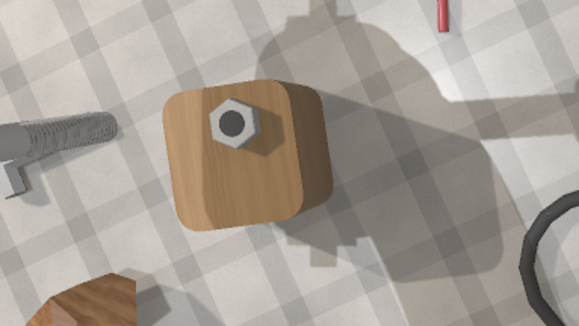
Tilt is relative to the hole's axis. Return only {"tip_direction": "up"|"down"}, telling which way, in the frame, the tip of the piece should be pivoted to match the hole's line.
{"tip_direction": "down"}
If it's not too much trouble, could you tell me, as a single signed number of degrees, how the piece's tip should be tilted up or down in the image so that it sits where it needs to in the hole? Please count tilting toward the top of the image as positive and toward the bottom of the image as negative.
-5.9°
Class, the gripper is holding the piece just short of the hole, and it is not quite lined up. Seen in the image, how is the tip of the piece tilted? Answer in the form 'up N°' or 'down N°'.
up 5.9°
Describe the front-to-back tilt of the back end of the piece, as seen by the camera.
Leaning away from the camera
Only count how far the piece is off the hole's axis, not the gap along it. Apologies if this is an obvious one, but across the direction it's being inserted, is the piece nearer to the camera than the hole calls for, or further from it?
further
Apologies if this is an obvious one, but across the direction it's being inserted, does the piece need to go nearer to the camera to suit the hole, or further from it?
nearer
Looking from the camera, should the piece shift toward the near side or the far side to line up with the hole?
Near side
